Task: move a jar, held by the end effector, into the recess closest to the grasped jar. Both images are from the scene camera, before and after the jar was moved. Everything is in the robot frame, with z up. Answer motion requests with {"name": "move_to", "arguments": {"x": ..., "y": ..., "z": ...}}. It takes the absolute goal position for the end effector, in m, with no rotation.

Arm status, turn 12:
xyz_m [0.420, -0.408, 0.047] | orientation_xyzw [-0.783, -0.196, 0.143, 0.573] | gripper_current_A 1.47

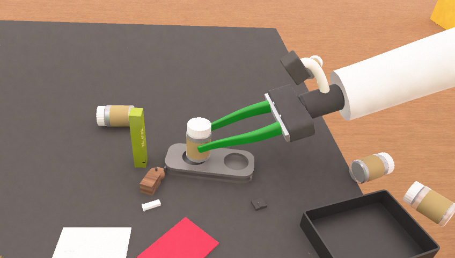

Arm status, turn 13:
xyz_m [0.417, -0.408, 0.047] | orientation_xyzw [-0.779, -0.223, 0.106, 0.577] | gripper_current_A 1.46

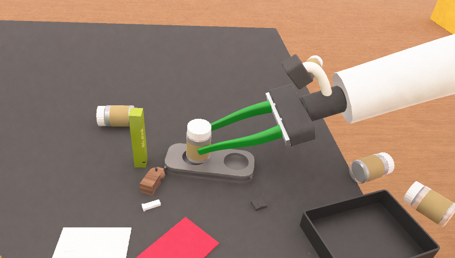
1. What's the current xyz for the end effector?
[0.417, -0.408, 0.047]
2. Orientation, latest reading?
[-0.779, -0.223, 0.106, 0.577]
